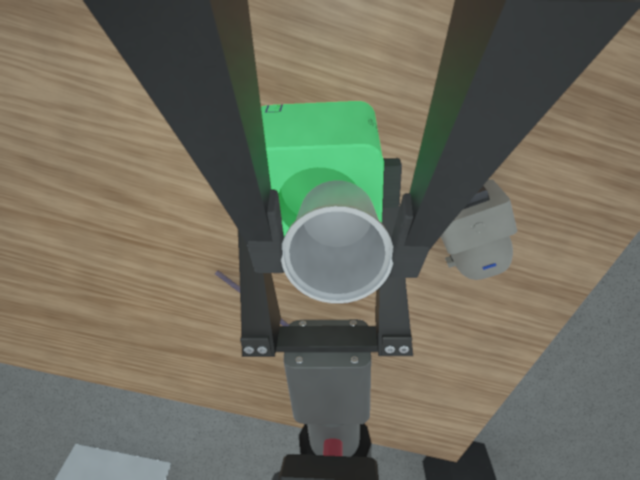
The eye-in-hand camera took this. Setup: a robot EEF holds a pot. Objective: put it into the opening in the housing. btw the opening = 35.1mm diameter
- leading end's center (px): (337, 215)
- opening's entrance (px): (320, 205)
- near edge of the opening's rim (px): (321, 167)
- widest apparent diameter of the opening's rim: 86 px
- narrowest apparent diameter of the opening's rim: 72 px
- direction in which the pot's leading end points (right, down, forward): [0.04, -0.48, 0.88]
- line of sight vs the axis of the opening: 33.3°
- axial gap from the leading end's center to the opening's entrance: 4 mm
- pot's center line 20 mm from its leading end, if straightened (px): (336, 246)
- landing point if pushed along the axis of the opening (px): (337, 210)
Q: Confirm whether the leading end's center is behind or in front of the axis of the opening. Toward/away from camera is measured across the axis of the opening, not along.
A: behind
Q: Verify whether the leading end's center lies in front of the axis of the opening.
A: no
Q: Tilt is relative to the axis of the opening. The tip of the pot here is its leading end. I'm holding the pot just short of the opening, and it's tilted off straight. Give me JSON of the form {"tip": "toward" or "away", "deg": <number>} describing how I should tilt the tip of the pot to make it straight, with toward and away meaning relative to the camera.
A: {"tip": "toward", "deg": 9.1}
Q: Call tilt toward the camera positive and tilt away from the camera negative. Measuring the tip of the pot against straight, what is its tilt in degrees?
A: -9.1°
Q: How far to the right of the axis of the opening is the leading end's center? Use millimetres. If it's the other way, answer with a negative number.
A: 7
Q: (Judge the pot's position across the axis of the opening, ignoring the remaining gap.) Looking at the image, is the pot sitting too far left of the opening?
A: No
